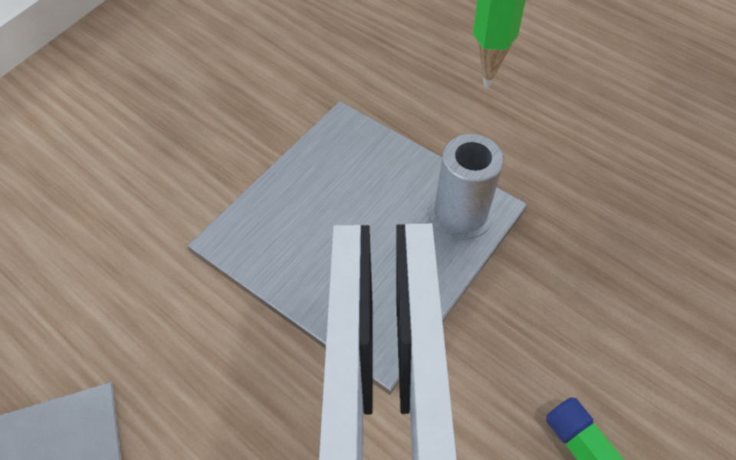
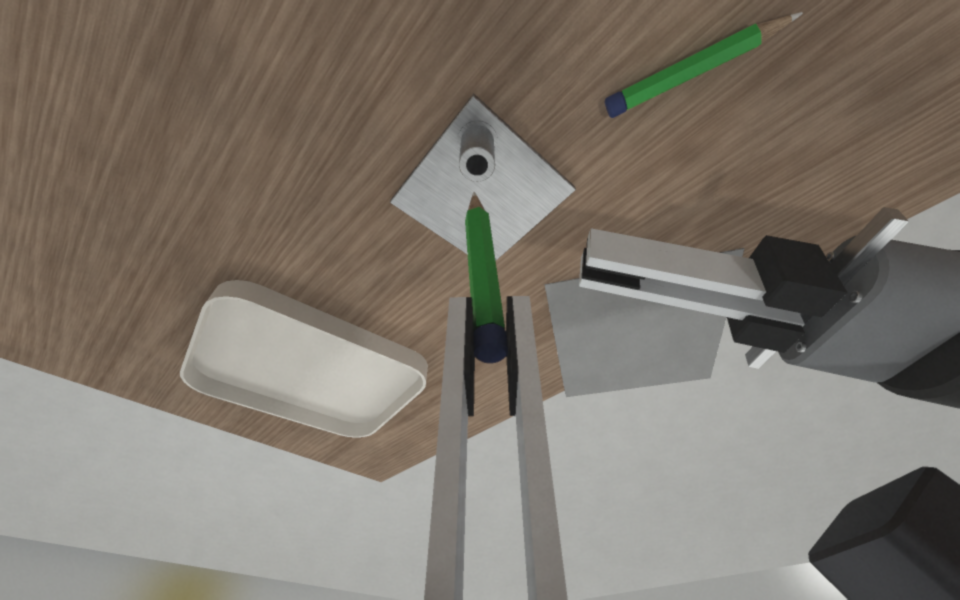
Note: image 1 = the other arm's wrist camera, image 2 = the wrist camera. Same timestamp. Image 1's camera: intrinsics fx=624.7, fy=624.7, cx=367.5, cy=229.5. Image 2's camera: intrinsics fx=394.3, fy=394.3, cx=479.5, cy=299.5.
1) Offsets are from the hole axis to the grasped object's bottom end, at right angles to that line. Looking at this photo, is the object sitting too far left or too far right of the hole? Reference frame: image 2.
It's sitting too far left.
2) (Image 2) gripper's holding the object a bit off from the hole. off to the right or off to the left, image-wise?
to the left
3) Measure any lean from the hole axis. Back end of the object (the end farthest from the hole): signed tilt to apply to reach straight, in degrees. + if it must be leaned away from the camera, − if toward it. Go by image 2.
-3.6°
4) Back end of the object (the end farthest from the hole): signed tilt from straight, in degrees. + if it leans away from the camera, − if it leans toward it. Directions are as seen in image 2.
3.6°
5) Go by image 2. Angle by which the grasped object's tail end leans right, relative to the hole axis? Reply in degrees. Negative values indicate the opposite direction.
4.3
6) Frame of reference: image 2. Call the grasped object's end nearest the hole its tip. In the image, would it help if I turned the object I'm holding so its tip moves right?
Yes
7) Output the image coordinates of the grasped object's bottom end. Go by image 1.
[486, 87]
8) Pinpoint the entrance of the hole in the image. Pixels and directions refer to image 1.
[473, 156]
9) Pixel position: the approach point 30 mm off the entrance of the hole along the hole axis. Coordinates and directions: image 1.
[490, 80]
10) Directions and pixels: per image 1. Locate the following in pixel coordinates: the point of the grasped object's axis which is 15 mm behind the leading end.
[493, 44]
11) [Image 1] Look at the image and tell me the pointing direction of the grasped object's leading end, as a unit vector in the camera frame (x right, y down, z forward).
[0.05, 0.48, 0.88]
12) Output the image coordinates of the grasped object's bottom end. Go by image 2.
[474, 192]
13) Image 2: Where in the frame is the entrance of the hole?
[477, 165]
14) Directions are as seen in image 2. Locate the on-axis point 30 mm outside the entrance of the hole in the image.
[476, 196]
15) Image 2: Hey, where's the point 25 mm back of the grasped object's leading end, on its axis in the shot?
[477, 227]
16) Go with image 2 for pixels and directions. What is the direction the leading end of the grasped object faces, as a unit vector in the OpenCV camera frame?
[-0.07, -0.74, 0.67]
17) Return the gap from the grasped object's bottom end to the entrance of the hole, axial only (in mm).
26.5
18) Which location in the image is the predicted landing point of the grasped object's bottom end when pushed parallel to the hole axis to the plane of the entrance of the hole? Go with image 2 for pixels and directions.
[474, 165]
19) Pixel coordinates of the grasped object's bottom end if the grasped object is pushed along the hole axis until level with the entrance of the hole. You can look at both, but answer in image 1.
[471, 153]
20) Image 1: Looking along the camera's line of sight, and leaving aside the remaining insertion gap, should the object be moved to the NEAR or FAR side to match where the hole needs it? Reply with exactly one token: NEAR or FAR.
NEAR
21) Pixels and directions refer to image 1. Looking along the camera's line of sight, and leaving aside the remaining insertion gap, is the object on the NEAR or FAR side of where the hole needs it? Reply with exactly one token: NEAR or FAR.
FAR
